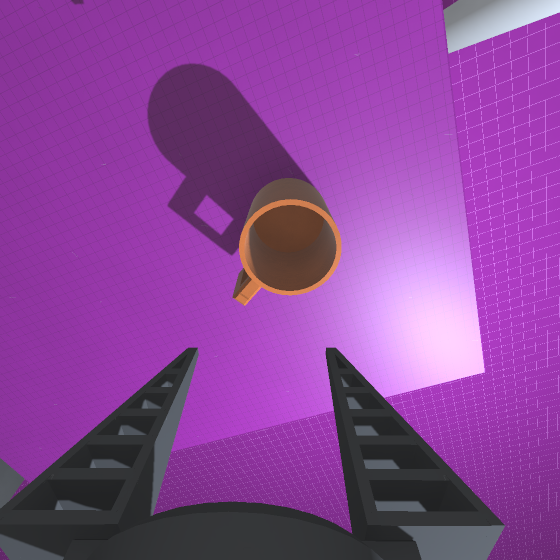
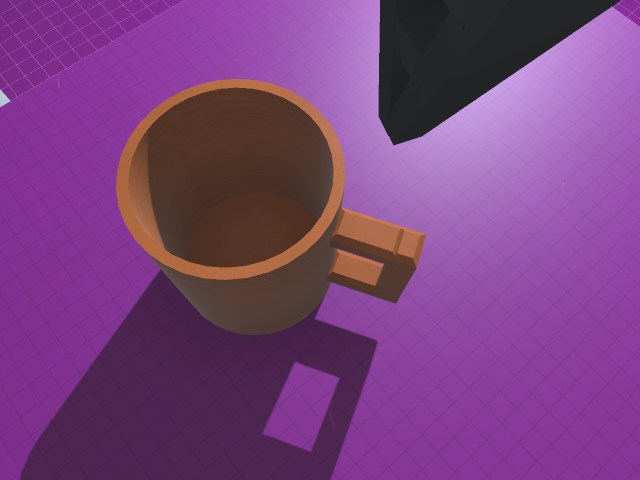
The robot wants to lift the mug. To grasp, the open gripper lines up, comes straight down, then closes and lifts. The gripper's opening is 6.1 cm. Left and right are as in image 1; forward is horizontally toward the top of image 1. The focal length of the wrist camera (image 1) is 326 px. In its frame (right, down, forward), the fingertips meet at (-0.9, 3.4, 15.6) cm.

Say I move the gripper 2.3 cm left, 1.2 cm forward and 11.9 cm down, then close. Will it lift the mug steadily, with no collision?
Yes.
